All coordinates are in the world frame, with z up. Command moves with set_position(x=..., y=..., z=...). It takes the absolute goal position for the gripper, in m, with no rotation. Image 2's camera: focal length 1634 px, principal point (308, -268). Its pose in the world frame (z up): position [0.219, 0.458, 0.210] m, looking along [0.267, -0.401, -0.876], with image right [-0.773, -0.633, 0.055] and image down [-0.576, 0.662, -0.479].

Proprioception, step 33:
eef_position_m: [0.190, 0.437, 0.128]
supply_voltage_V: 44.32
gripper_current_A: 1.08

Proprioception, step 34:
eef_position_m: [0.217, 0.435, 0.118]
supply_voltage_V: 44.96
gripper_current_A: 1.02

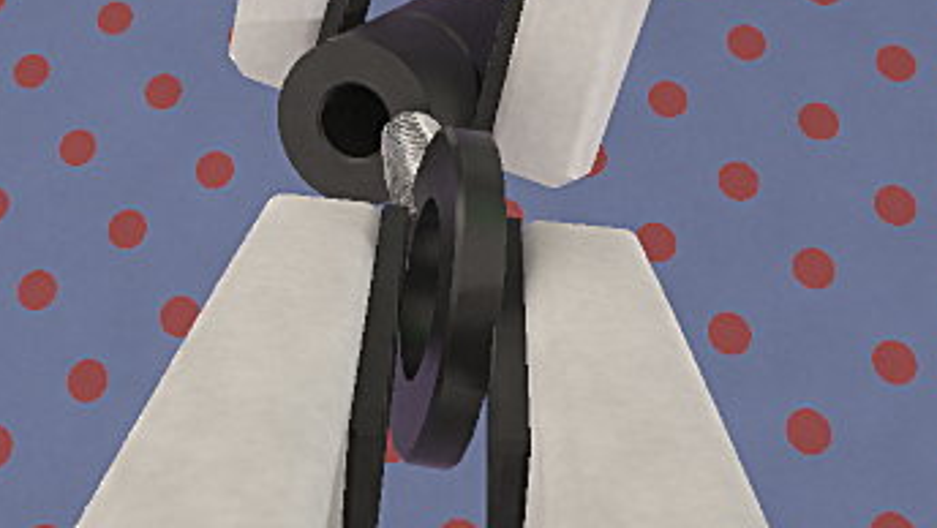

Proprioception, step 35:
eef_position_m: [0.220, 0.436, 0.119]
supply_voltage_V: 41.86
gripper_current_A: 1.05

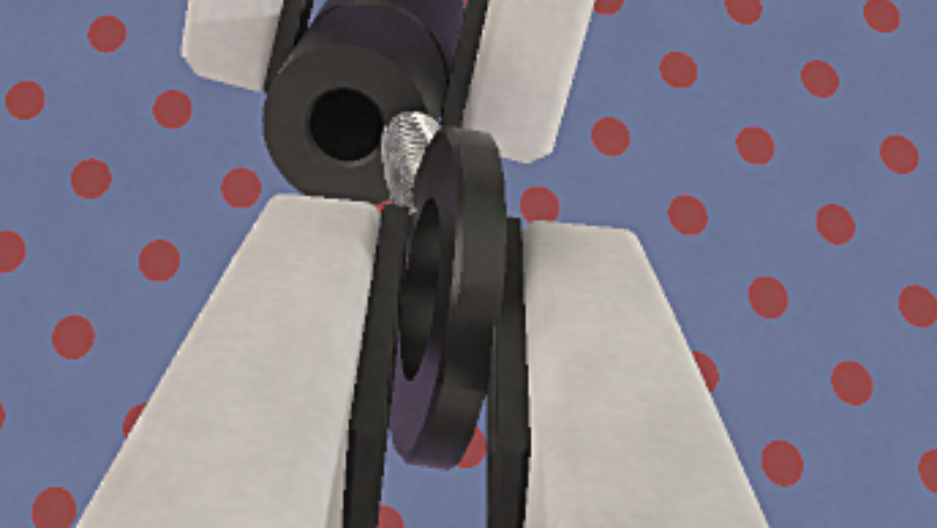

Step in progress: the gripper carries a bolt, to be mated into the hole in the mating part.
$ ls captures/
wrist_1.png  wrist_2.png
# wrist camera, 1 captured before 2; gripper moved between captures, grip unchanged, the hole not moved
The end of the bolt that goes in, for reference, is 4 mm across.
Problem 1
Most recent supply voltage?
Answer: 41.86 V

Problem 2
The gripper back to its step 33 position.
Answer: set_position(x=0.190, y=0.437, z=0.128)
